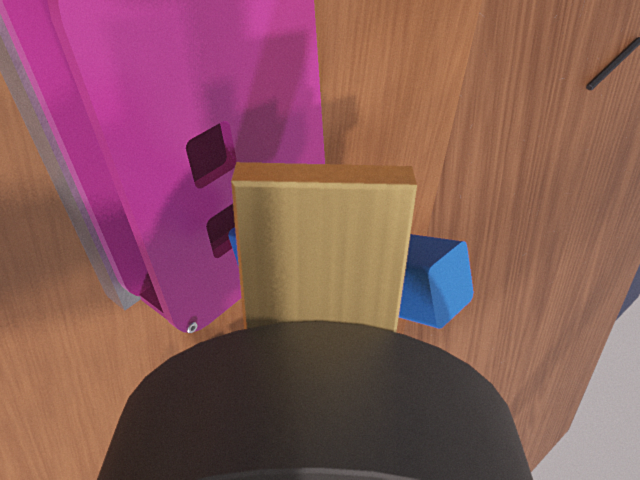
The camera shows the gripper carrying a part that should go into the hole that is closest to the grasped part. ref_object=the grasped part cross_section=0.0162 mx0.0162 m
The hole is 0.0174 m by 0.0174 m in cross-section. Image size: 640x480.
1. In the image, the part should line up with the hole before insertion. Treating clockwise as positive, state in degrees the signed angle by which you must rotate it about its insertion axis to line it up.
-7°
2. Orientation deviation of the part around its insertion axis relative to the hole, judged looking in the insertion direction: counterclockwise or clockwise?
clockwise
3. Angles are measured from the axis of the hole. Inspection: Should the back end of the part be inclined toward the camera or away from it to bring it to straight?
The back end should be inclined 16° away from the camera.
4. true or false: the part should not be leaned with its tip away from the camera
true
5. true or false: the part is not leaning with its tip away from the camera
false
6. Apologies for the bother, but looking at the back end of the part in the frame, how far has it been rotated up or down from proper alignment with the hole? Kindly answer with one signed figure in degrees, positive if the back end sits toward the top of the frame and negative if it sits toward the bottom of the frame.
+11°
